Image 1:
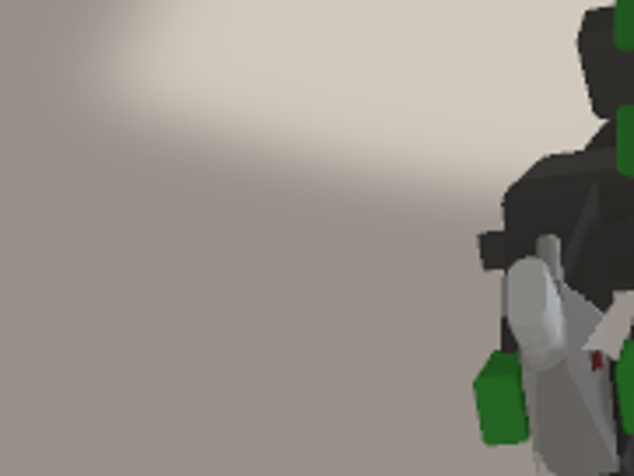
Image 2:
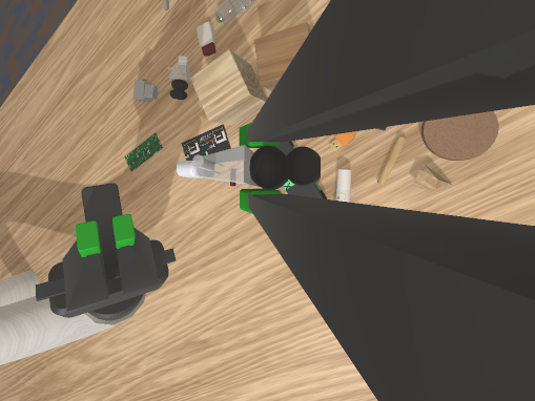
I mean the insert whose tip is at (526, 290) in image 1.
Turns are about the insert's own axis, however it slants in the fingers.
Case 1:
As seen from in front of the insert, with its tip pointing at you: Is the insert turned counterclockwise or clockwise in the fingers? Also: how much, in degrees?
counterclockwise, 7°
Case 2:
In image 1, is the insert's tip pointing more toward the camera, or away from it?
toward
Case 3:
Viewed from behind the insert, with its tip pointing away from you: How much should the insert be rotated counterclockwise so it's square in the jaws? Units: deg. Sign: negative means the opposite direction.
7
